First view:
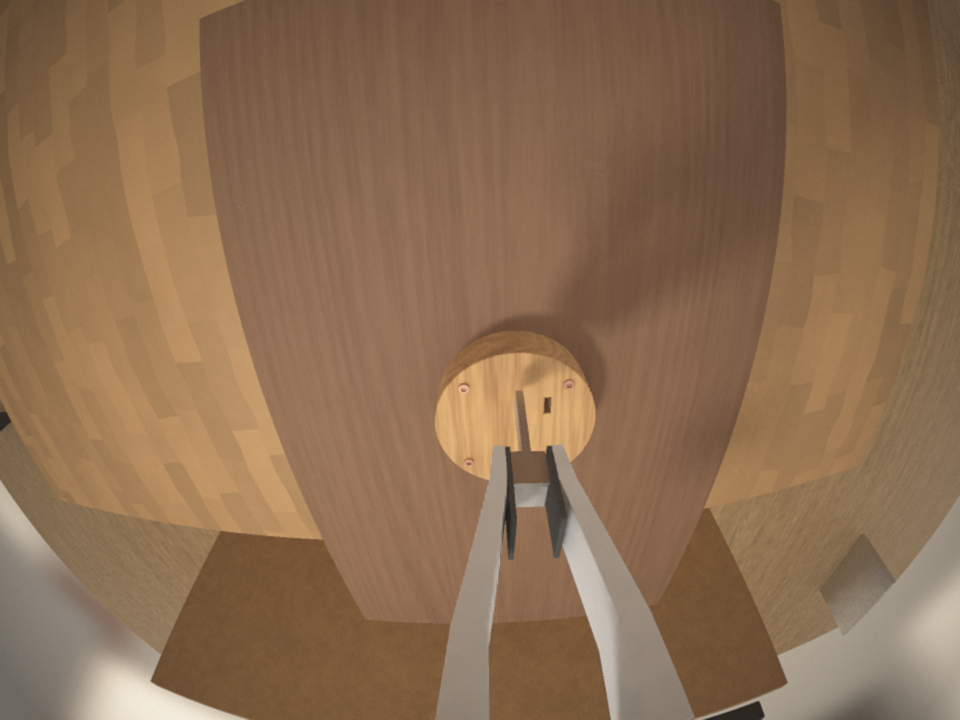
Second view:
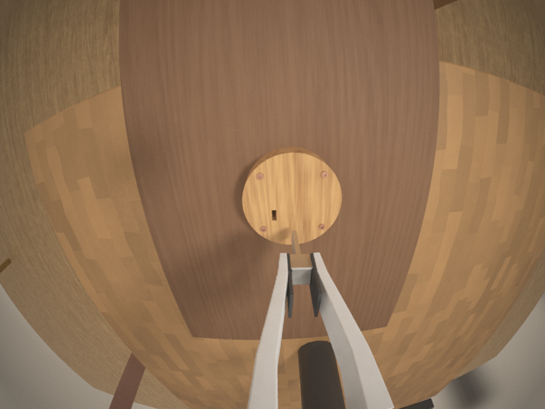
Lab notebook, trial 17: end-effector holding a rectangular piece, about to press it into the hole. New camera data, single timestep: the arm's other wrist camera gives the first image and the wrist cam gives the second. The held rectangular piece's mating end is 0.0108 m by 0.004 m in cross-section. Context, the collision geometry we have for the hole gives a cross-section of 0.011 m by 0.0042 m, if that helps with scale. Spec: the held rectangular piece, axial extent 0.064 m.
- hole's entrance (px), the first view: (547, 405)
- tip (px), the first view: (518, 398)
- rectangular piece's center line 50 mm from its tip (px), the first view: (526, 471)
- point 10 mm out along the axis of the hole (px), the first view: (550, 416)
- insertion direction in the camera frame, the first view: [0.00, -0.47, 0.88]
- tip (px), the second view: (293, 235)
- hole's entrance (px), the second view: (274, 215)
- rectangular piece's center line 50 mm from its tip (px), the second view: (299, 265)
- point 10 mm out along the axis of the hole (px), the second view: (274, 220)
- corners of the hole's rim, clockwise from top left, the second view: (271, 210), (276, 210), (276, 220), (272, 220)
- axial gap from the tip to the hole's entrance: 13.8 mm
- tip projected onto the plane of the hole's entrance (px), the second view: (292, 228)
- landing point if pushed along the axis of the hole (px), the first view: (516, 385)

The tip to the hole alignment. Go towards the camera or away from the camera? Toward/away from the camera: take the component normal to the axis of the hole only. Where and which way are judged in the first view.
away

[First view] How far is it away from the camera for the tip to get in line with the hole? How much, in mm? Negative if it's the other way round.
17.8

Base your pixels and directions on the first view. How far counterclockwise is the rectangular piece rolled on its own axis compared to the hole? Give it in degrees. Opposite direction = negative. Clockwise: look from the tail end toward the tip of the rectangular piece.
-2

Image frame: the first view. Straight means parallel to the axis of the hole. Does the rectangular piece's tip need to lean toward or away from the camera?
It needs to lean away from the camera.

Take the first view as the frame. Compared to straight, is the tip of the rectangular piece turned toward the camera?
Yes

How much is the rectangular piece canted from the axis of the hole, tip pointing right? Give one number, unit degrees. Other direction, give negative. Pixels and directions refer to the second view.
0

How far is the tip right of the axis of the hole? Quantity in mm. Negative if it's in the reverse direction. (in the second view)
17.0
